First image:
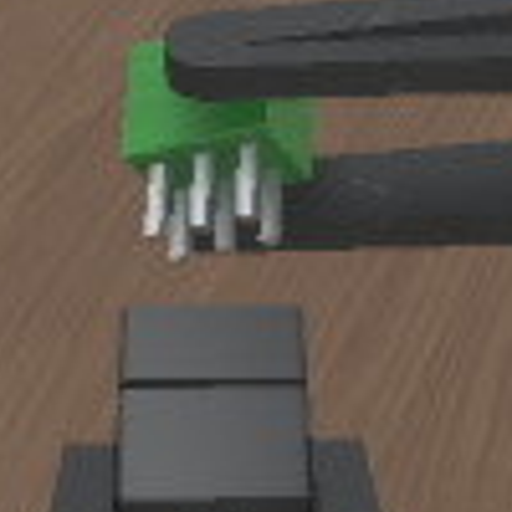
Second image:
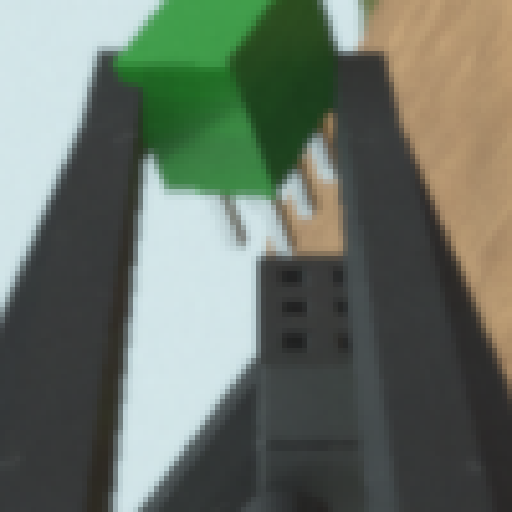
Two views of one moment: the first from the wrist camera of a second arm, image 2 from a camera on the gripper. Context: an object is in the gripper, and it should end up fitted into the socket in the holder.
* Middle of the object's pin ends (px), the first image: [212, 240]
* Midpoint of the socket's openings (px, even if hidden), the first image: [212, 349]
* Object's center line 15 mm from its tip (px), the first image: [220, 115]
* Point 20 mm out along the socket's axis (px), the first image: [210, 208]
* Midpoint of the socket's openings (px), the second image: [322, 307]
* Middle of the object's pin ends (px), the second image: [285, 209]
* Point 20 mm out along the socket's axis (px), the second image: [328, 127]
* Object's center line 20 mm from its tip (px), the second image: [221, 30]
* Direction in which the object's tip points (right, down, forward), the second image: [0.26, 0.82, 0.51]
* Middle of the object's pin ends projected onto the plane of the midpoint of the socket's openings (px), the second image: [283, 308]
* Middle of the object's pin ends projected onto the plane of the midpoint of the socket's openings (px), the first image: [213, 322]

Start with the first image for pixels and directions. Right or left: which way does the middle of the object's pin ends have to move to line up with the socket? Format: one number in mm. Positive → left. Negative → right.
0.2

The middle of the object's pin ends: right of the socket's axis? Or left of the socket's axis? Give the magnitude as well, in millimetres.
Right, 0.2 mm

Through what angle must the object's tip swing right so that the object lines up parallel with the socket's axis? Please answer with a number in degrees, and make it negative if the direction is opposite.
3

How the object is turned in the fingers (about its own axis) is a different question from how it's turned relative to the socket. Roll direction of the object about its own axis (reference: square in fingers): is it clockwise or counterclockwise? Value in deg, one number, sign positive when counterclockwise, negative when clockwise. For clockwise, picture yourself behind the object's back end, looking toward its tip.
-26

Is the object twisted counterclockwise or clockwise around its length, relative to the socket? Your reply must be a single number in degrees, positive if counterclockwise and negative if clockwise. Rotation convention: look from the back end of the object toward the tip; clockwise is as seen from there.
-26

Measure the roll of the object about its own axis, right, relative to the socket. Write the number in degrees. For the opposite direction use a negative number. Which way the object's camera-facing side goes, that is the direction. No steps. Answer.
-26

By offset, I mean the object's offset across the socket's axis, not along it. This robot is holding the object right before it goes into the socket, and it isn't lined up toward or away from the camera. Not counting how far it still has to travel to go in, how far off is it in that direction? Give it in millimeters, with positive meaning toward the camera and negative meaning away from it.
+3.7 mm

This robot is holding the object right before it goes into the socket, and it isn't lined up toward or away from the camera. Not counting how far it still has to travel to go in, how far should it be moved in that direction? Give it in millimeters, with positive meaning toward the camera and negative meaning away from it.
-3.7 mm

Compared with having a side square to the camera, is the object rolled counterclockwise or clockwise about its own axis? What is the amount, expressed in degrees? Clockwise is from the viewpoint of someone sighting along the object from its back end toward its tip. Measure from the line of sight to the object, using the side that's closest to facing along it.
Clockwise, 29°

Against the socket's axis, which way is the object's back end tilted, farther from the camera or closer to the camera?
Closer

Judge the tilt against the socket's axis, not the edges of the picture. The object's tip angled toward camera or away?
away
